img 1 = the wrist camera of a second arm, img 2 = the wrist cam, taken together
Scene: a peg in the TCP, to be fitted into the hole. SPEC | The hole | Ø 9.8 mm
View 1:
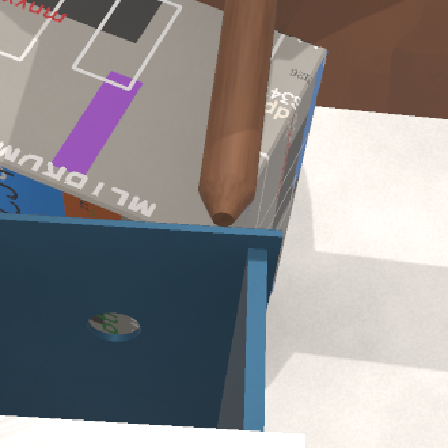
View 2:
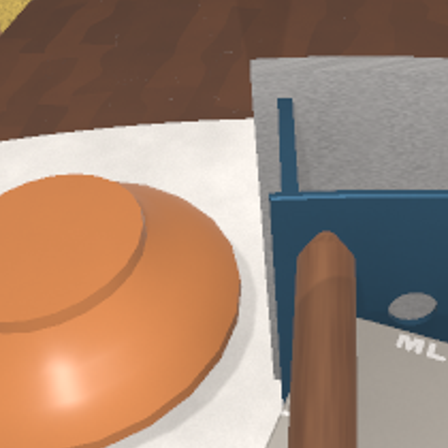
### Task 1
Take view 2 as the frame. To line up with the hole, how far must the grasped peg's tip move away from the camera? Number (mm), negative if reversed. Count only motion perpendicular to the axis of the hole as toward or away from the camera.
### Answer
+26.8
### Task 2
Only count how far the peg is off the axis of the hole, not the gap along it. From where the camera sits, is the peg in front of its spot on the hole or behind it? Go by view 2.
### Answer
in front
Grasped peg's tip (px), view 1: (223, 219)
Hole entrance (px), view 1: (114, 320)
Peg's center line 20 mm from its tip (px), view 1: (235, 123)
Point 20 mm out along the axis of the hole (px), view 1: (122, 229)
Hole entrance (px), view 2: (413, 309)
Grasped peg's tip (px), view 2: (326, 239)
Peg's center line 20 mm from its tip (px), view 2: (324, 331)
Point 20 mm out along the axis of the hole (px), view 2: (426, 392)
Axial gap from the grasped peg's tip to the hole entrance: 4.9 mm
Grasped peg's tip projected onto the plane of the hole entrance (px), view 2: (324, 219)
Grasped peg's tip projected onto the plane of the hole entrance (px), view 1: (222, 245)
